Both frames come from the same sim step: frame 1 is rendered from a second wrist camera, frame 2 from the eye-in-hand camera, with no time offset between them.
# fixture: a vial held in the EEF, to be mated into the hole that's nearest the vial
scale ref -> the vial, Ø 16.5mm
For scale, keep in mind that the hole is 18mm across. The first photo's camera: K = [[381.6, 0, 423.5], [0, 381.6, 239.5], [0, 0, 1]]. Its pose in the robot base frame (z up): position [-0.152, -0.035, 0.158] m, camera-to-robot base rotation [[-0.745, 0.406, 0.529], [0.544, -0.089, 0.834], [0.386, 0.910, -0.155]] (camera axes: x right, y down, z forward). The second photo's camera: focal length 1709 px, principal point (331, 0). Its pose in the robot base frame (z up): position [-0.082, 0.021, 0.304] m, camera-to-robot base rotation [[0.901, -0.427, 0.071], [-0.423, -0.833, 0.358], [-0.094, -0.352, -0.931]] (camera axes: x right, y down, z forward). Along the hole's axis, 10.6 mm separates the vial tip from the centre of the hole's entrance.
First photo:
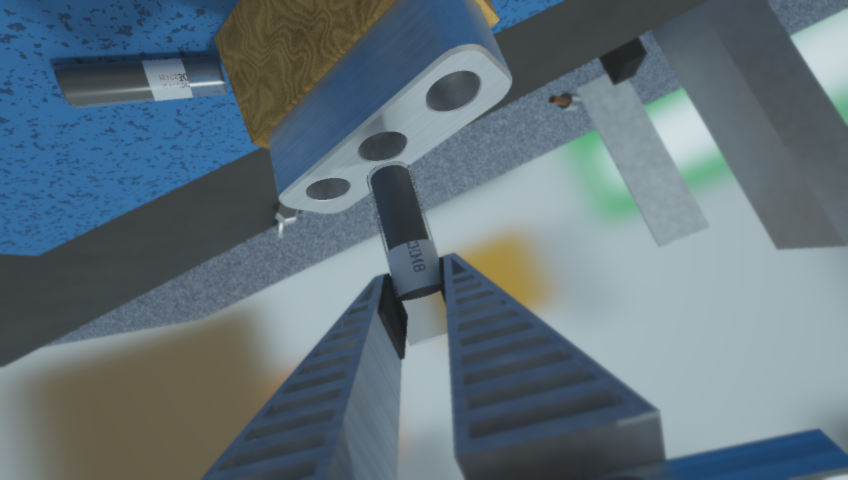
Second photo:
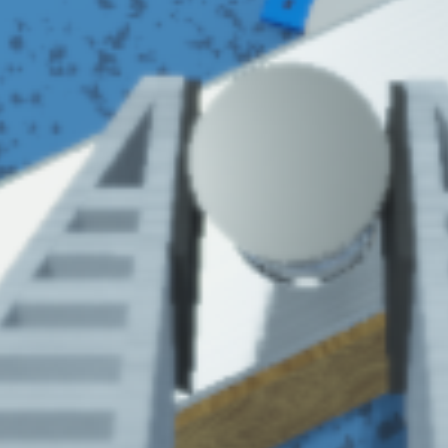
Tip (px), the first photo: (388, 173)
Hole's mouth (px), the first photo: (383, 148)
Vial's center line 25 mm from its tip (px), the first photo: (406, 237)
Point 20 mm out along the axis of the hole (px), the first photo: (397, 196)
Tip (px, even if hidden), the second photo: (305, 209)
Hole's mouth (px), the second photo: (302, 210)
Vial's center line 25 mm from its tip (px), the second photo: (300, 192)
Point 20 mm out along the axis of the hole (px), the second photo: (297, 198)
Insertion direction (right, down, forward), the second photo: [0.01, 0.19, 0.98]
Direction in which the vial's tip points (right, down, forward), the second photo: [0.01, 0.19, 0.98]
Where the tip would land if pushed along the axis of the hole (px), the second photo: (307, 215)
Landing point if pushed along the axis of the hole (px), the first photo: (381, 147)

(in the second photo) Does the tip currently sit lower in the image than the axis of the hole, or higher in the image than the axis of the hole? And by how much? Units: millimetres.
Lower, 0.5 mm

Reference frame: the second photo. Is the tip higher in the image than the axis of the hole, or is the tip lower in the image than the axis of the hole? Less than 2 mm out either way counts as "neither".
neither

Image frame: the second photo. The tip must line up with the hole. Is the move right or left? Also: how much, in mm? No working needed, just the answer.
Left, 0.6 mm
